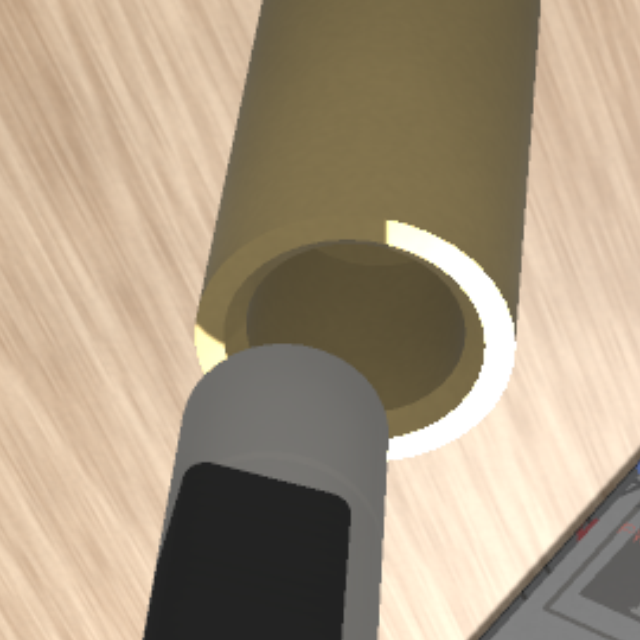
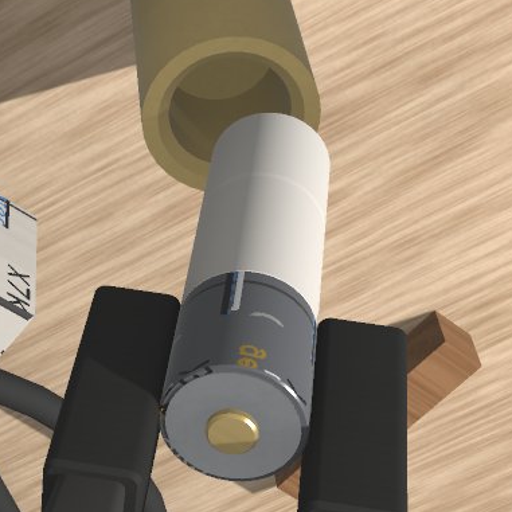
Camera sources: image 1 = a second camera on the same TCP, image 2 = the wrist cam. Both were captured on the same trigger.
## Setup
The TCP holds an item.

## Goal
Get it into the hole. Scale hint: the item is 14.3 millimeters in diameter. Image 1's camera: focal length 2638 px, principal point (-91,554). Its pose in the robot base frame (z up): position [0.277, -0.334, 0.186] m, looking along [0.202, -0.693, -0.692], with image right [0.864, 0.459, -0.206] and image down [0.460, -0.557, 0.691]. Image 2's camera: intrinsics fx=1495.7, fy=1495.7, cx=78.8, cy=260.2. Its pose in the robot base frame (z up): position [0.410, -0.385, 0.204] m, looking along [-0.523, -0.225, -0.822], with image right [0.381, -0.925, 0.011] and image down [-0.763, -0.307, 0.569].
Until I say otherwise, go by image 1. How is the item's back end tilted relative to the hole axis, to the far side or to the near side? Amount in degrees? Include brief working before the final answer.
If it were straight, the item would be seen about 42° from end-on
It's seen about 31° from end-on
Its back end leans 42 - 31 = 11° to the near side, so its tip points to the far side
Final answer: 11 degrees to the near side
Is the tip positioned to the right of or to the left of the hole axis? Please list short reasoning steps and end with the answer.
Tip at (284,430), hole at (352,343)
Gap along the axis ≈ 5.3 mm
Pushed straight in, it lands at (292,381)
Its miss has a component of 53.6 px left
Scale that way ≈ 14.36 px/mm
Offset = 53.6 / 14.36 = 3.7 mm
Final answer: Left
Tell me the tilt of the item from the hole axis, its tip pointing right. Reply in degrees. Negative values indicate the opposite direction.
-2
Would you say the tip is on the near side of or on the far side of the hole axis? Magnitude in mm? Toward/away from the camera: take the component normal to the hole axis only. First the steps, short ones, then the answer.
Image 1: tip at (284,430), hole at (352,343)
Image 2: tip at (270,163), hole at (231,117)
Let g be the gap along the axis, d the offset away from image 1's camera, and s the offset to the right in image 1
s ≈ -3.7 mm
In image 1 it looks 6.6 mm out along the axis: 0.64 g + 0.77 d + 0.01 s = 6.6
In image 2 it looks 3.7 mm across the axis (right is positive): 0.99 d + 0.13 s = 3.7
Solving: g = 5.3 mm, d = 4.2 mm
Final answer: 4.2 mm to the far side
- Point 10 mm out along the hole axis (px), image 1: (339,438)
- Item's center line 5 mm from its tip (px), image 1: (280,468)
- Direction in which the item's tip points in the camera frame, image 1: [0.18, -0.55, 0.81]
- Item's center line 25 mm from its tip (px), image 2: (254,278)
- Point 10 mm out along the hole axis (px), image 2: (239,159)
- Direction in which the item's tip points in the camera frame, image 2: [0.18, -0.55, 0.81]
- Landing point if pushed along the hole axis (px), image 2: (265,140)
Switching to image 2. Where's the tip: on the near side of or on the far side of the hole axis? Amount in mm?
4.3 mm to the far side
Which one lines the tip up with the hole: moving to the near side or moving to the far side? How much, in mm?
4.3 mm to the near side
